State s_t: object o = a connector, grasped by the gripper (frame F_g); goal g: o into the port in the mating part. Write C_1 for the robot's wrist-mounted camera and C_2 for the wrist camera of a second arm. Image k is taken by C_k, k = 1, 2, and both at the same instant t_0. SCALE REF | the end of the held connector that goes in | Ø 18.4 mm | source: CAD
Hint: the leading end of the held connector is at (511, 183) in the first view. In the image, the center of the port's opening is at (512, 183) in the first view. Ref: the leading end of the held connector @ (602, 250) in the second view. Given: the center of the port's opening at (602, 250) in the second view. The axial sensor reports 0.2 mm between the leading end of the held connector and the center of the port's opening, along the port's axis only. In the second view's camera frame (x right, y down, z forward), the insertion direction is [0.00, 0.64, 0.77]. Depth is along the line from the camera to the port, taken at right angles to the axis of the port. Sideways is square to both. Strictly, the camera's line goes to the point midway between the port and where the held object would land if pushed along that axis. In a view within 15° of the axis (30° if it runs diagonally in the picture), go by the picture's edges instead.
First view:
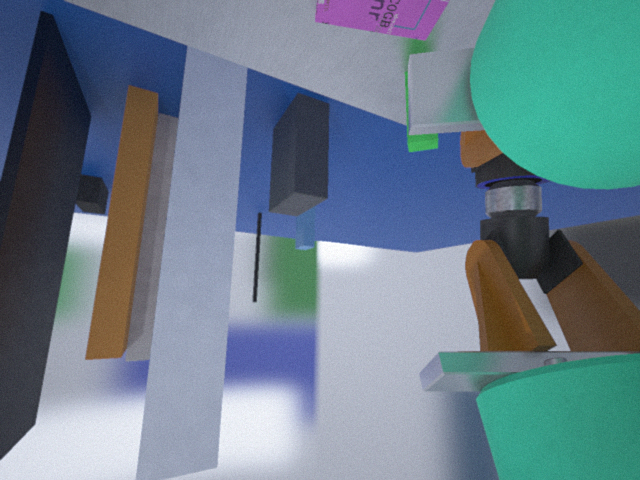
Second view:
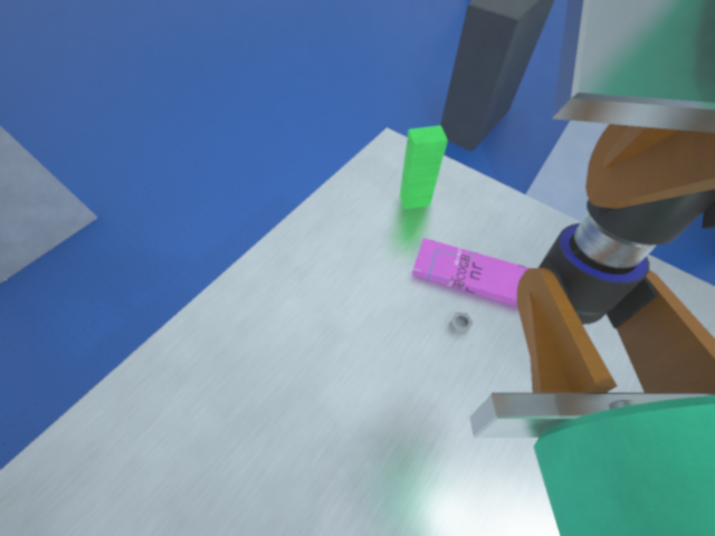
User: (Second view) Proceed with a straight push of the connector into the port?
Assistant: Yes. It's lined up and straight, so push it straight in.
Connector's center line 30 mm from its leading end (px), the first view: (513, 260)
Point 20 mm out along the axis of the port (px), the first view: (512, 234)
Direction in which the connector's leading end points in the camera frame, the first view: [0.00, -1.00, 0.03]
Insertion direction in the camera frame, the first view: [0.00, -1.00, 0.03]
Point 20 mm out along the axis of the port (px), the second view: (645, 198)
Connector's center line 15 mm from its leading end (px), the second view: (633, 212)
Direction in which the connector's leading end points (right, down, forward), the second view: [0.00, 0.64, 0.77]
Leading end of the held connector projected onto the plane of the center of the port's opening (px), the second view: (602, 250)
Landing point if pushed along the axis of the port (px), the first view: (511, 183)
